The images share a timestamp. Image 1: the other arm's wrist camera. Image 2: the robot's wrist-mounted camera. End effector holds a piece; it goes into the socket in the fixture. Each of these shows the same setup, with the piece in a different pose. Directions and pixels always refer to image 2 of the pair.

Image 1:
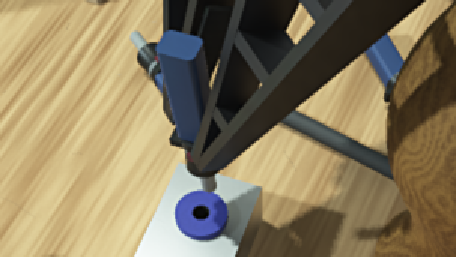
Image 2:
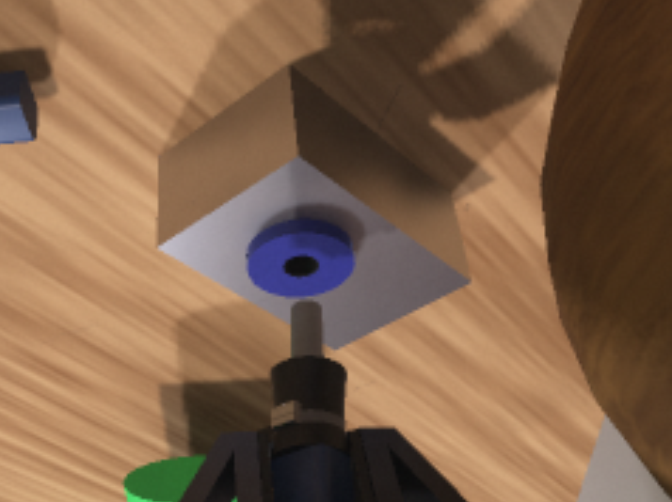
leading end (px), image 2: (306, 308)
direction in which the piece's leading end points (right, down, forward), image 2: [0.03, -0.79, 0.61]

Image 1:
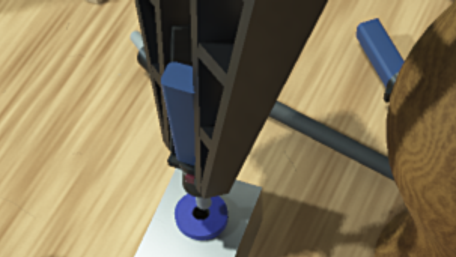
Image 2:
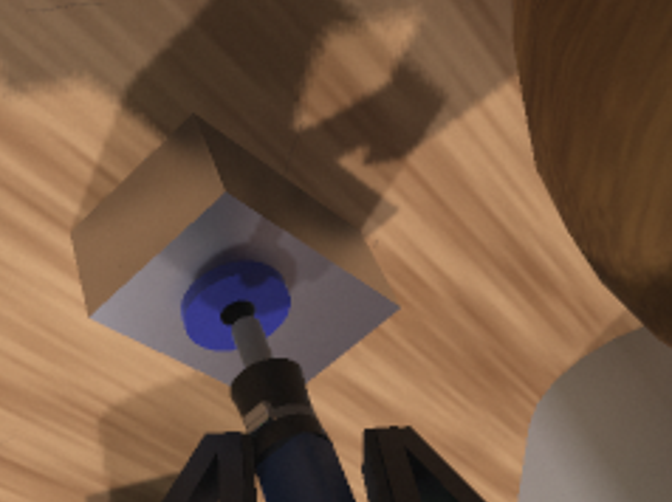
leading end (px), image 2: (245, 326)
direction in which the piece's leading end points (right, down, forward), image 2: [-0.25, -0.65, 0.72]
